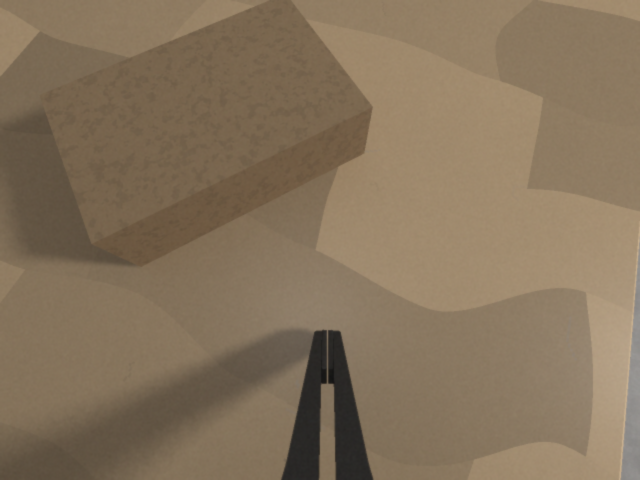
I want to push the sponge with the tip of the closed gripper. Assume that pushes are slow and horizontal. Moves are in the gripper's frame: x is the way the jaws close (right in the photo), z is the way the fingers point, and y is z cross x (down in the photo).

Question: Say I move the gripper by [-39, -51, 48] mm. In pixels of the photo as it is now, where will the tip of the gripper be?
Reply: [226, 145]

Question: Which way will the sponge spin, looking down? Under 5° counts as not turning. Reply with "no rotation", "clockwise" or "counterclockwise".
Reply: no rotation
